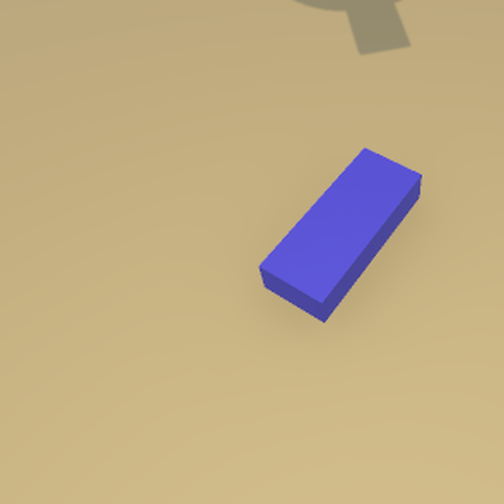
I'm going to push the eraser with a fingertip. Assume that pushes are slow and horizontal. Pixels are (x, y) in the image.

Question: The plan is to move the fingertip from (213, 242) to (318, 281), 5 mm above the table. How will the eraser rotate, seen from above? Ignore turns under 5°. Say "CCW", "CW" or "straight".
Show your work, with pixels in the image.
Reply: In the image, it goes mostly right.
The center of mass is at (345, 229).
The push's line passes below the center of mass.
Pushing right, below the center of mass, turns it counterclockwise.
Answer: CCW
